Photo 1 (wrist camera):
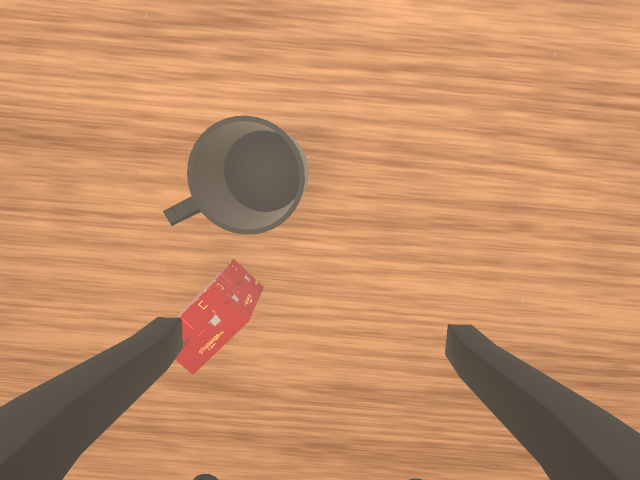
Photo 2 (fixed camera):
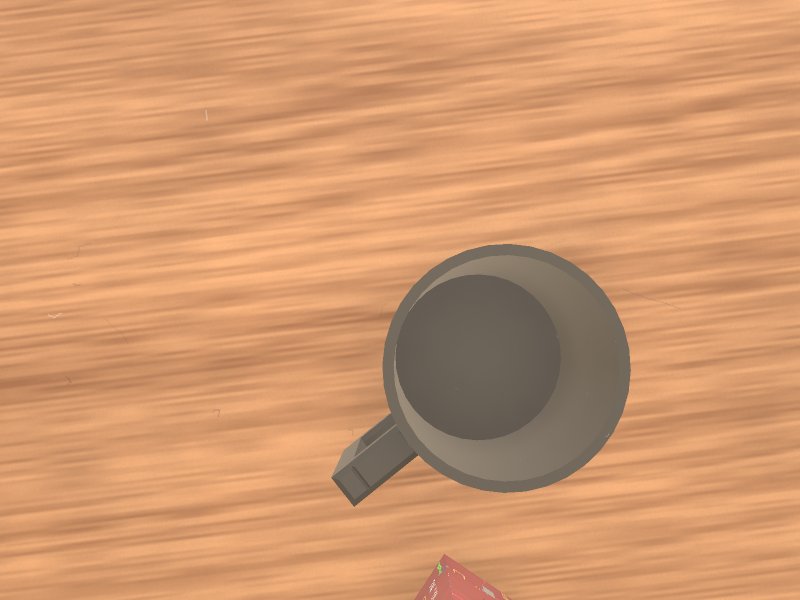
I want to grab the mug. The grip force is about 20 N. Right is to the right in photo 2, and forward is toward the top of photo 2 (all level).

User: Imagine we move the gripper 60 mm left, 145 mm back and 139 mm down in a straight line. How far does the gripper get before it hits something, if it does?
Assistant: All the way
